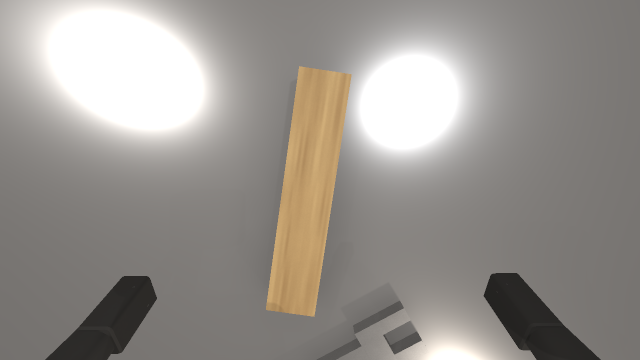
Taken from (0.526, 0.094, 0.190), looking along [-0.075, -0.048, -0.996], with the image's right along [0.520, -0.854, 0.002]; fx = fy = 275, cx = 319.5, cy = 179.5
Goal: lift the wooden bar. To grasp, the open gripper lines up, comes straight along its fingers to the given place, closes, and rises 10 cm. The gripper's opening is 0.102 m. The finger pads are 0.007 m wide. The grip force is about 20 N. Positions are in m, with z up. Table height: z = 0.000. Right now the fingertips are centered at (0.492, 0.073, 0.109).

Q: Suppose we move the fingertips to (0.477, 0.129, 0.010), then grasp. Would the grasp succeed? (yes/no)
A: no

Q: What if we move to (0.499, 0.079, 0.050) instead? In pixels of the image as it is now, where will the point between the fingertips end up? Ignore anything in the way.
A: (318, 215)

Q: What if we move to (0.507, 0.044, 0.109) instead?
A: (426, 293)

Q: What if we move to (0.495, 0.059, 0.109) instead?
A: (363, 298)

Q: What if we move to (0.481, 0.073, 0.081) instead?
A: (306, 276)
